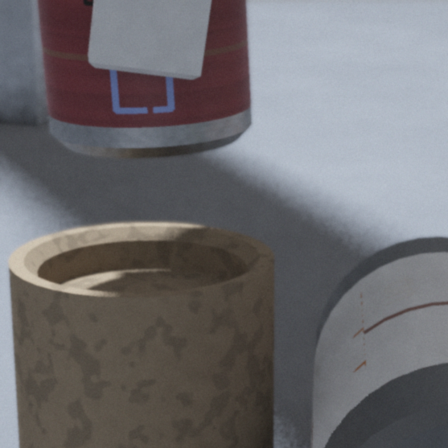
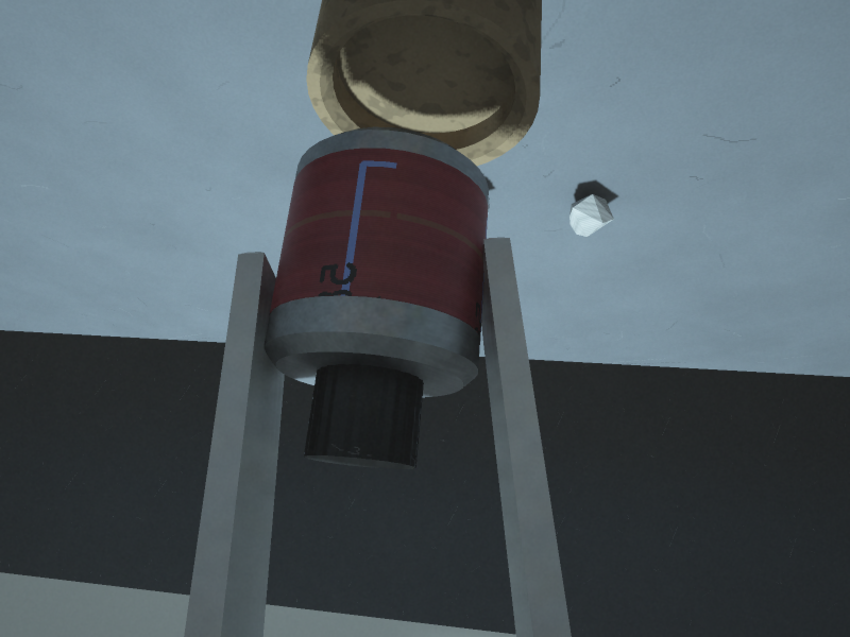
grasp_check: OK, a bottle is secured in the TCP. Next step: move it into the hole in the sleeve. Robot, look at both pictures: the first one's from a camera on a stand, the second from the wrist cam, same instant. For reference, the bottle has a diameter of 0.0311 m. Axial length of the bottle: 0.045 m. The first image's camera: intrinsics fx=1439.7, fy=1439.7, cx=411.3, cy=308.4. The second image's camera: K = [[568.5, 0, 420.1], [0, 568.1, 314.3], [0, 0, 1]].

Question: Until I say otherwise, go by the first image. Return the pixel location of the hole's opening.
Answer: (143,256)

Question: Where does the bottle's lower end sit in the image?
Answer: (153,138)

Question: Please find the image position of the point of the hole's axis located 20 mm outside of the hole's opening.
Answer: (140,132)

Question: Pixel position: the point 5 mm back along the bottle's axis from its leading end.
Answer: (150,106)

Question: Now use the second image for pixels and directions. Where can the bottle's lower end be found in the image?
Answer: (394,180)

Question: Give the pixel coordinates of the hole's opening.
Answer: (422,102)

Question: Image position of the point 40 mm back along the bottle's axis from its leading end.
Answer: (364,423)

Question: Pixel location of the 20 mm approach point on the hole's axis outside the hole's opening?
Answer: (411,196)

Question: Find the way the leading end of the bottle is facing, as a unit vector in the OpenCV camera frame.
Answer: [0.09, -0.94, 0.33]

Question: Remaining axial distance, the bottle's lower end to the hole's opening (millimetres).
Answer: 18 mm

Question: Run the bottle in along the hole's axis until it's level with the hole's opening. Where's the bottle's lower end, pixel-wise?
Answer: (405,92)

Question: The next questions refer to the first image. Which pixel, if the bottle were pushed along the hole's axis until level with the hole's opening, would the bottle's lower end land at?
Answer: (155,251)

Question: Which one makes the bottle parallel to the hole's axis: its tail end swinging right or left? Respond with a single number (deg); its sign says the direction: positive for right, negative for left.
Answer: +3

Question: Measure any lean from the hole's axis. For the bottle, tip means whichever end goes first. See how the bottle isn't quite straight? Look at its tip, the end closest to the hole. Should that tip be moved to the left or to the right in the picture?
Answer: Left

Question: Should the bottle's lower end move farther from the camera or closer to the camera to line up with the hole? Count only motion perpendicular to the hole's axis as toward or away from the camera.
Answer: closer
